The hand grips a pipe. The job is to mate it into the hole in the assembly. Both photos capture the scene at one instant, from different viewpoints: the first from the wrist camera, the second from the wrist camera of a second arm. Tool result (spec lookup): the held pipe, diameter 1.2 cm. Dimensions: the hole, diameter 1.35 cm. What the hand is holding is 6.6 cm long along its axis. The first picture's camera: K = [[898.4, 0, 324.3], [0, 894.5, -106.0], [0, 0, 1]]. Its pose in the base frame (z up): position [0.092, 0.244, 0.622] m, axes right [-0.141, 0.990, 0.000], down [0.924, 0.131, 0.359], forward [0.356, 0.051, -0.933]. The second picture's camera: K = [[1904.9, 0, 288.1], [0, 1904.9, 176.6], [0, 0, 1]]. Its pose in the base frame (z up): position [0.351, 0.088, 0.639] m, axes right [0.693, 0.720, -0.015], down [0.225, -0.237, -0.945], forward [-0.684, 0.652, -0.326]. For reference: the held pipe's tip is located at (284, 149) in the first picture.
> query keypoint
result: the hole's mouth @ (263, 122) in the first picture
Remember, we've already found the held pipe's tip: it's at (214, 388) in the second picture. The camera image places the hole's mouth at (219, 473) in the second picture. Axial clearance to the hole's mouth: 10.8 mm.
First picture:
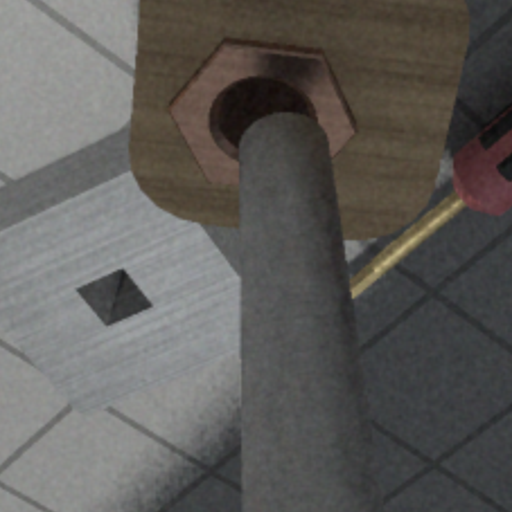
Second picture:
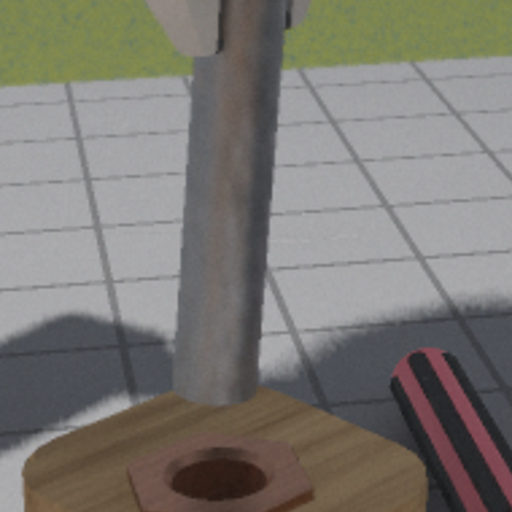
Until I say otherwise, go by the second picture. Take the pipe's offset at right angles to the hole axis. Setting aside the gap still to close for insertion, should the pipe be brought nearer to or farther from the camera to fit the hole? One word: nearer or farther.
nearer
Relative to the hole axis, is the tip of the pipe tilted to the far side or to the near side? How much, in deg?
near side, 2.4°
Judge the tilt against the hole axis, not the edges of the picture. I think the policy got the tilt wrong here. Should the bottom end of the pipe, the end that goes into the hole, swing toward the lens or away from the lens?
away
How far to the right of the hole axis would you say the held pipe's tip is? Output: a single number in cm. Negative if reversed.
-0.03
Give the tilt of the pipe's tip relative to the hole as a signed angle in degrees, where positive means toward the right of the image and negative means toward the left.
-5.4°
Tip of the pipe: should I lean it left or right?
Right.
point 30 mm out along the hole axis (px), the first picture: (246, 279)
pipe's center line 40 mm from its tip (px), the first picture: (307, 436)
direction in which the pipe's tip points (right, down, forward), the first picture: [-0.09, -0.40, 0.91]
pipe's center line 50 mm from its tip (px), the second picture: (239, 43)
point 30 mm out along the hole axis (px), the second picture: (213, 275)
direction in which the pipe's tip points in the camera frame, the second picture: [-0.08, 0.96, 0.28]
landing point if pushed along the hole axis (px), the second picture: (216, 457)
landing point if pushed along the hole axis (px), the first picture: (287, 102)
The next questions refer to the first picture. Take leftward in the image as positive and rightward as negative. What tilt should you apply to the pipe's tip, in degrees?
-5.6°
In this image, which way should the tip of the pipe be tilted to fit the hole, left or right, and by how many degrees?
Right, 5.6 degrees
